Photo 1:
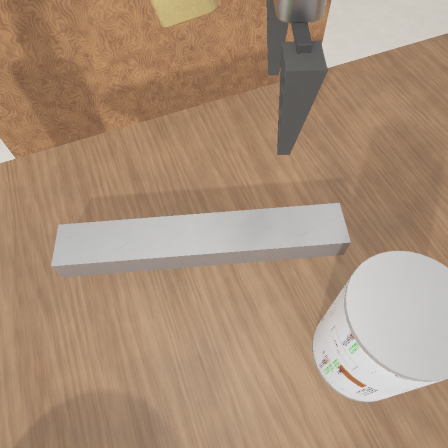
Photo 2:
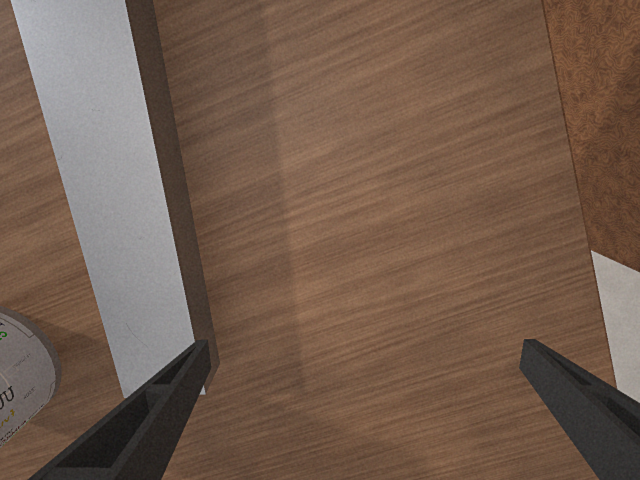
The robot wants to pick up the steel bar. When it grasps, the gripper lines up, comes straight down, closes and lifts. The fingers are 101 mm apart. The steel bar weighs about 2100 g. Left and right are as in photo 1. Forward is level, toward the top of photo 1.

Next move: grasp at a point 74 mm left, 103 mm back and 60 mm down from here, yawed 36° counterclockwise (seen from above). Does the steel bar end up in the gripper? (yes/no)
no
